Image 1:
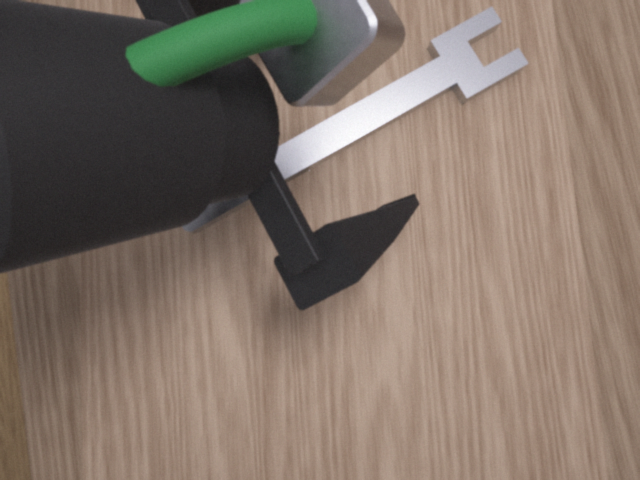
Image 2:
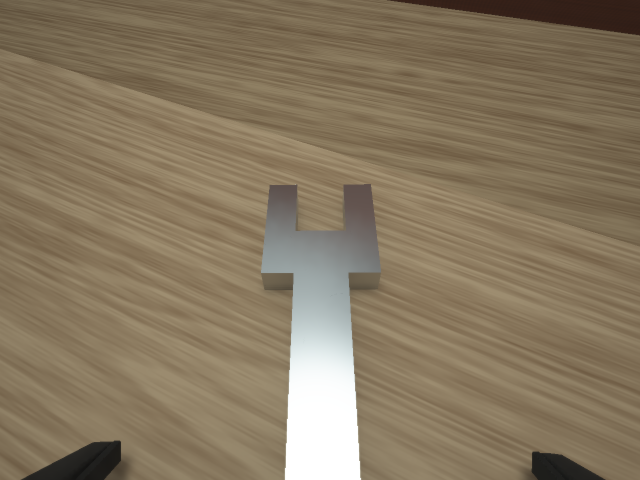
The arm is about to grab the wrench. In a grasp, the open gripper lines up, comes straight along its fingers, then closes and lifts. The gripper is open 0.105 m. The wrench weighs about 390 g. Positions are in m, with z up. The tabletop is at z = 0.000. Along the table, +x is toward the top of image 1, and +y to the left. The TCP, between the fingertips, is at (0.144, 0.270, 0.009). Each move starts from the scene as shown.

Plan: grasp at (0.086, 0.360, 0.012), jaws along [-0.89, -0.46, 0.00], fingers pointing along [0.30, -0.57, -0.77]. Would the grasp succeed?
No

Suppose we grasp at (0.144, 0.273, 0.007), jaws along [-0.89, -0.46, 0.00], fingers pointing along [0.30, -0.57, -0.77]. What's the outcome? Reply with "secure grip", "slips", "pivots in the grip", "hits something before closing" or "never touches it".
secure grip

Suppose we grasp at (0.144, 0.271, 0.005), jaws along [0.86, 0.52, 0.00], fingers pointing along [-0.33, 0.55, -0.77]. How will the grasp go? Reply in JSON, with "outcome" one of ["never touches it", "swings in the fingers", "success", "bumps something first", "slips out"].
{"outcome": "success"}
